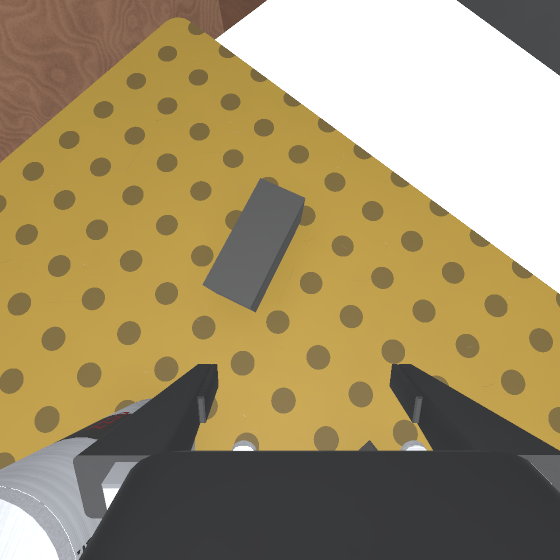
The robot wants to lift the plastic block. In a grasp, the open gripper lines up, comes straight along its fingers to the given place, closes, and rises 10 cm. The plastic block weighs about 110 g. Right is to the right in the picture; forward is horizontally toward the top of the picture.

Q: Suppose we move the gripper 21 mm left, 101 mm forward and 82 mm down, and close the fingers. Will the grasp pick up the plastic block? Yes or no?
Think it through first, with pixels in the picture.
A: Open fingertips: (220, 218) and (309, 218)
Their height above the table: 23 mm
Way in: clear.
The fingers overlap it by 23 mm from their tips.
Width at the pads: 44 mm
Once gripped, the pads press on it about 5° from head-on.
Weight: about 110 g
Center of mass: (257, 249)
The pads can hold that.
Answer: Yes

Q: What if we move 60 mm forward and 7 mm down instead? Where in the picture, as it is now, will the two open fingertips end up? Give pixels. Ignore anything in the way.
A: (226, 236) and (374, 237)

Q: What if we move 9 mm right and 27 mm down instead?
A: (249, 366) and (387, 366)
